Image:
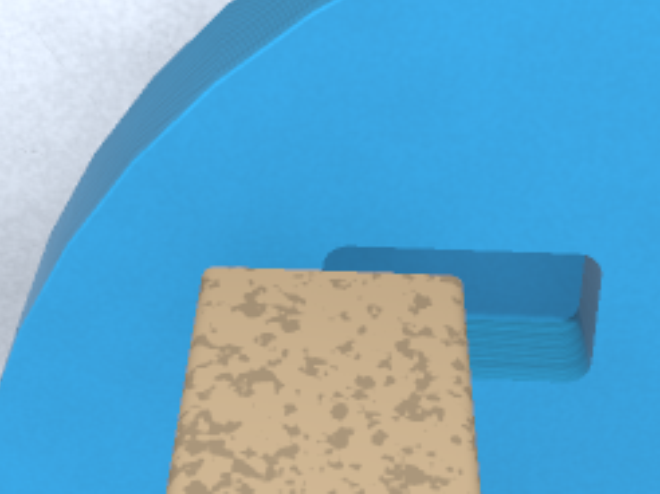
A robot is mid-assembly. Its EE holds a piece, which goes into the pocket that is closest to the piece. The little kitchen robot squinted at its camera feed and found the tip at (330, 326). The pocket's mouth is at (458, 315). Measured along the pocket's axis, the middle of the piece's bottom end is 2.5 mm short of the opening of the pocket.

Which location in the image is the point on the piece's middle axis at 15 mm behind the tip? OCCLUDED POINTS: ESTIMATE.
(326, 439)

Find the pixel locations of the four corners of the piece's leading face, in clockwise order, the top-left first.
(201, 263), (463, 273), (455, 385), (202, 376)

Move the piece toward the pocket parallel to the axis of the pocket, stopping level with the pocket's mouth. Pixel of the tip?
(331, 308)

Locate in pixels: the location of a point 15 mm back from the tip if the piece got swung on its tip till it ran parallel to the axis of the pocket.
(326, 440)

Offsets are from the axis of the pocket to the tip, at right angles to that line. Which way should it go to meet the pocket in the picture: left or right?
Right

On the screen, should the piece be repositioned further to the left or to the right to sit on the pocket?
It should be repositioned further to the right.

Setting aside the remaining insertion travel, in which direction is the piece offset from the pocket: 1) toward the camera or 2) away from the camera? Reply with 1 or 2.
1

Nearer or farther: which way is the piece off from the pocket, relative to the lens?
Nearer

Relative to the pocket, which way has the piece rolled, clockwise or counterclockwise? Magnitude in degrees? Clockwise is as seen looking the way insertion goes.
0°

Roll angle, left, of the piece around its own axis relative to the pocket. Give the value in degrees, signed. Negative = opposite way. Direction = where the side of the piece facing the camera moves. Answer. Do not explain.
0
